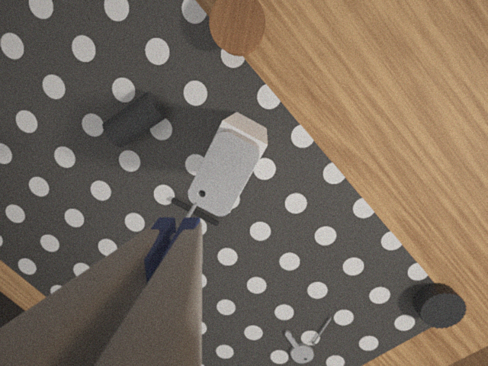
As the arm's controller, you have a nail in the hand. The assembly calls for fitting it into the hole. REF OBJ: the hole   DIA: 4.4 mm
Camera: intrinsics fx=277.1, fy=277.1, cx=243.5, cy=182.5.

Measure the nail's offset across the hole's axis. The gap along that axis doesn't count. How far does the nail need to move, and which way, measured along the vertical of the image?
3.0 mm toward the top
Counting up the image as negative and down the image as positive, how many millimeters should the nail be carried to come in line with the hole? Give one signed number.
-3.0 mm
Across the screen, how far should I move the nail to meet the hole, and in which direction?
1.8 mm to the right
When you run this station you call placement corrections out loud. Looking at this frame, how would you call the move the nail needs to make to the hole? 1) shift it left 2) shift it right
2
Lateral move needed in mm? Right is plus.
1.8 mm
